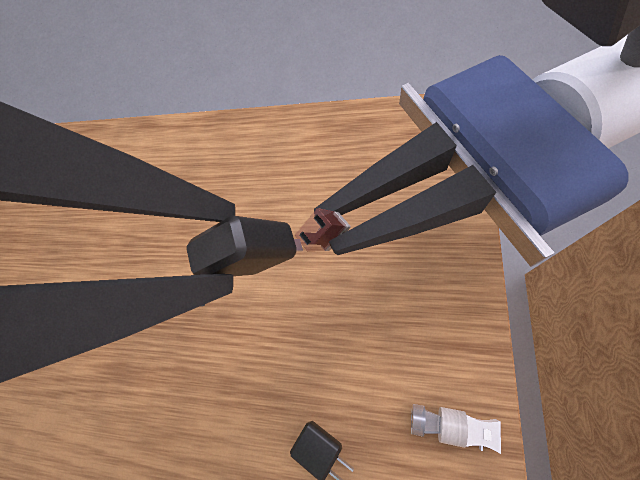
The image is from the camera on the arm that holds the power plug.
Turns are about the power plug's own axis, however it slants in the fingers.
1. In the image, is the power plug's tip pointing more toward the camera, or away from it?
away
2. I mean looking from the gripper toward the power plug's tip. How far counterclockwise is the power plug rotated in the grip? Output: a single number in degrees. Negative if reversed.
21
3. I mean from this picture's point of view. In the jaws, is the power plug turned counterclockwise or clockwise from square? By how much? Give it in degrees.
21° counterclockwise
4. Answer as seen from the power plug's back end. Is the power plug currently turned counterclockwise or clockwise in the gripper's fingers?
counterclockwise
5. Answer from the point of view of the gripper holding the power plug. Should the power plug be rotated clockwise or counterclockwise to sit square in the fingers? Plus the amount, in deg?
21° clockwise
